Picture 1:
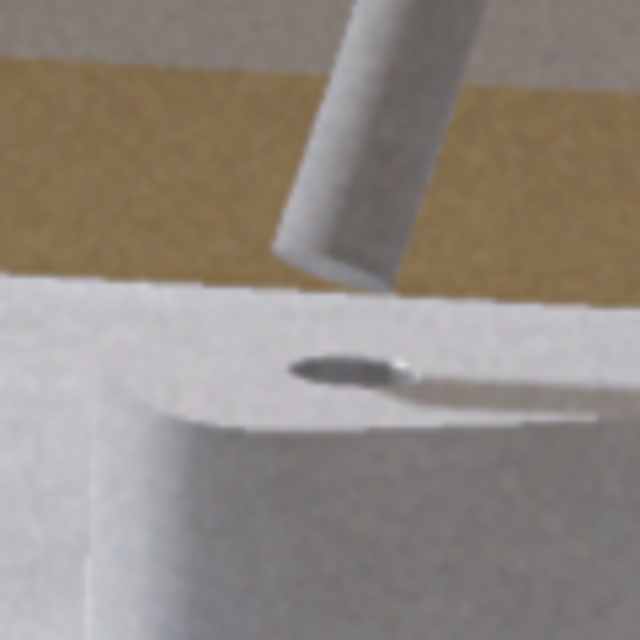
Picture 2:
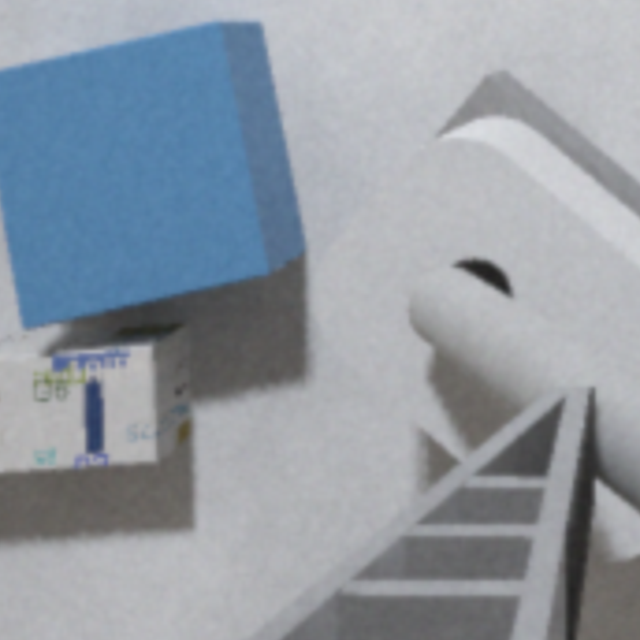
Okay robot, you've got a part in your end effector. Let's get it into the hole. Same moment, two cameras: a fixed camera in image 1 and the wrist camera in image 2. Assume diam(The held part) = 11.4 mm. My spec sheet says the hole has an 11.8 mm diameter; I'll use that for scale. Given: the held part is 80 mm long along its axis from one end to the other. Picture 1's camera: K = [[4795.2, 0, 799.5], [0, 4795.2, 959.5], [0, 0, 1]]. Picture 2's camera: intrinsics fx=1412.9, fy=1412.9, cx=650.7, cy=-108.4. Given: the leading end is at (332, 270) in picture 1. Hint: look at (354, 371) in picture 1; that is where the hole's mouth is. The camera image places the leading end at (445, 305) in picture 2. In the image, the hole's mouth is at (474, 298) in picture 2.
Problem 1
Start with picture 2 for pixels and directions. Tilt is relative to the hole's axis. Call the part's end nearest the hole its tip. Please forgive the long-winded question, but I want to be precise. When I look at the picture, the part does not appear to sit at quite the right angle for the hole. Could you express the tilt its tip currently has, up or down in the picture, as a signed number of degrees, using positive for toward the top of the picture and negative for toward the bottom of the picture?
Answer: +2.6°
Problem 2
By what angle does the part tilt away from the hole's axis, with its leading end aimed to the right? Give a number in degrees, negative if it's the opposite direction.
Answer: -27.3
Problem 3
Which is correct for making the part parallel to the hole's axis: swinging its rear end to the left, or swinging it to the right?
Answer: Left
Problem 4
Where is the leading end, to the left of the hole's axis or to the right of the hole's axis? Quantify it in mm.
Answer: Left, 3.0 mm
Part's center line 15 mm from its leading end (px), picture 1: (385, 115)
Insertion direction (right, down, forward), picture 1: [-0.06, 0.93, 0.35]
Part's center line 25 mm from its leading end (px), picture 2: (505, 347)
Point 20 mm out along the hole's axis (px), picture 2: (455, 326)
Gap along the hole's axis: 9.7 mm
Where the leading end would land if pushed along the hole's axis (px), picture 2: (455, 293)
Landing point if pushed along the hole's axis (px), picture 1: (329, 375)
